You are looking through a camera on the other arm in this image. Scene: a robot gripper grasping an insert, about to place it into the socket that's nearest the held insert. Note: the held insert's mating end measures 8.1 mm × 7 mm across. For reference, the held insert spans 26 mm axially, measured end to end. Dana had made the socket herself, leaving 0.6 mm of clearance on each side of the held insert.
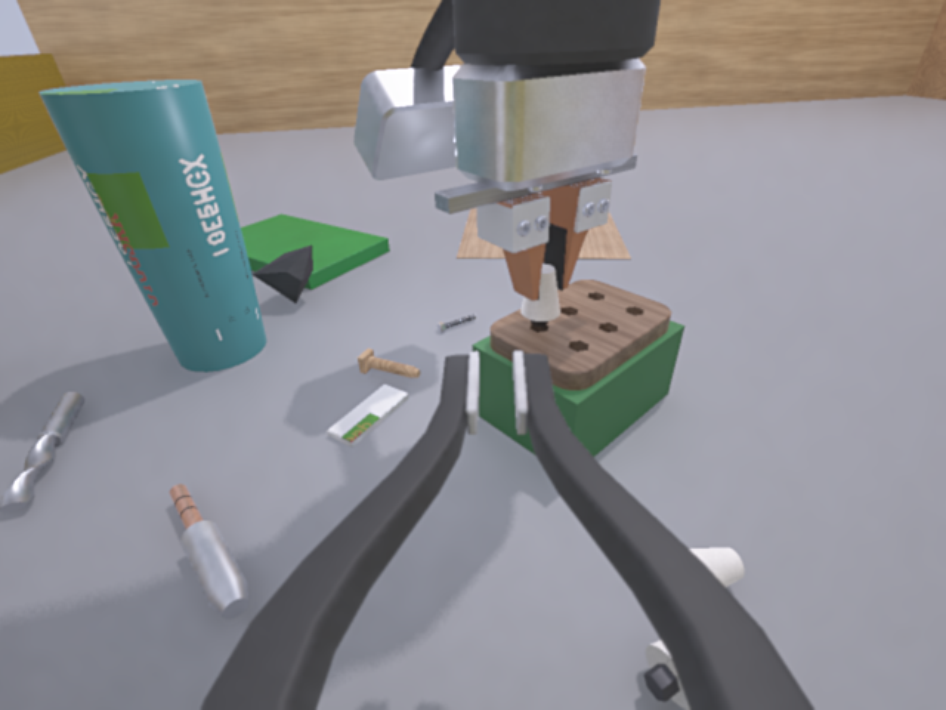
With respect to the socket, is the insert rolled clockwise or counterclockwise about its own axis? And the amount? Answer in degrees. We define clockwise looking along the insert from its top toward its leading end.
Unclear from this view: somewhere between 22° clockwise and 16° counterclockwise. I'd look again from closer, or from another side.
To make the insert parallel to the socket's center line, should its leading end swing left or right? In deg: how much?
0°
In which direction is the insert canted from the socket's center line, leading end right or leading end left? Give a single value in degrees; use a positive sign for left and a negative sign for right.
0
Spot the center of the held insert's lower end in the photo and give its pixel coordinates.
(539, 323)
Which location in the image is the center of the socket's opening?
(539, 327)
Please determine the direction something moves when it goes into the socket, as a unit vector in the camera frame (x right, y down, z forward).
[0.03, 0.83, 0.56]
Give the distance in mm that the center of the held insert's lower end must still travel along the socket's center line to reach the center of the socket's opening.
2.4 mm
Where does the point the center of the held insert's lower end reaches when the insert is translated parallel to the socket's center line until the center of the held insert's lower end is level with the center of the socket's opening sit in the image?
(539, 327)
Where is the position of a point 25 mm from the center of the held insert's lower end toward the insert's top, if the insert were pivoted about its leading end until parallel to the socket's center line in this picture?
(542, 271)
